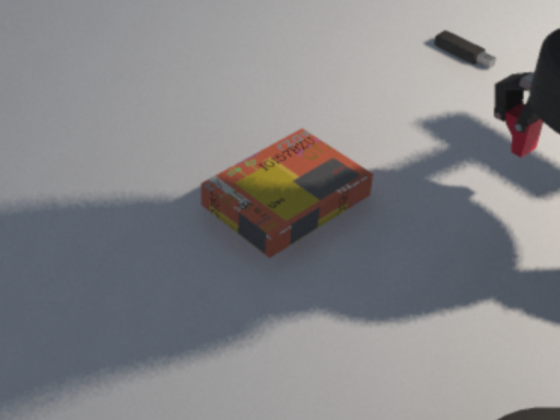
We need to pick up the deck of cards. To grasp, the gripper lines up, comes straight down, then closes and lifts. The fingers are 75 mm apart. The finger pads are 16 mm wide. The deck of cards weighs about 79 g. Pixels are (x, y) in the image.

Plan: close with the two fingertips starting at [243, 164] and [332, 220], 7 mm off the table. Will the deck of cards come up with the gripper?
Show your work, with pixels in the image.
Way in: clear.
The fingers overlap it by 10 mm from their tips.
Width at the pads: 63 mm
Once gripped, the pads press on it head-on.
Weight: about 79 g
Center of mass: [286, 189], 1 mm horizontally from the middle of where it's gripped
The pads can hold that.
Answer: Yes.
